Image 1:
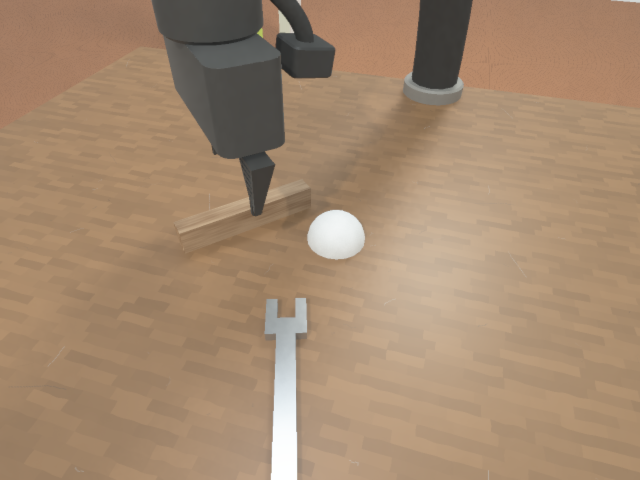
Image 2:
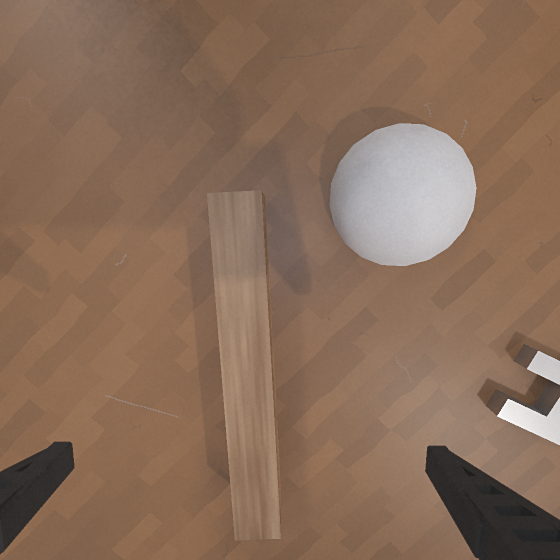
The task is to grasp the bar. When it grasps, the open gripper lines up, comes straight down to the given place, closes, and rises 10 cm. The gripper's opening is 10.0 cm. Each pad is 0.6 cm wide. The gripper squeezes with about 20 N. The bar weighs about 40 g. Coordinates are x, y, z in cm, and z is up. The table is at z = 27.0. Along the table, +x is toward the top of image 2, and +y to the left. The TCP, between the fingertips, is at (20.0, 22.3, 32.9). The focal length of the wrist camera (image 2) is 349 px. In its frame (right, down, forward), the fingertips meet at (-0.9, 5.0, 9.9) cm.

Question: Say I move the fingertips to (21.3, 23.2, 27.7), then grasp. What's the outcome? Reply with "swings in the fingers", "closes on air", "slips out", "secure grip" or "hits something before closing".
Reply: secure grip

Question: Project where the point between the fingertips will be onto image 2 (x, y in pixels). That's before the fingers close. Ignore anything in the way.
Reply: (239, 349)

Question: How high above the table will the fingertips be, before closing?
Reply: 0.7 cm

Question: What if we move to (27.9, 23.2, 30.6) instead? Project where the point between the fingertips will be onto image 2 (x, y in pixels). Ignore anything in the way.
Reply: (222, 180)

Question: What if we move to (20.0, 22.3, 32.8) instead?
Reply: (249, 454)
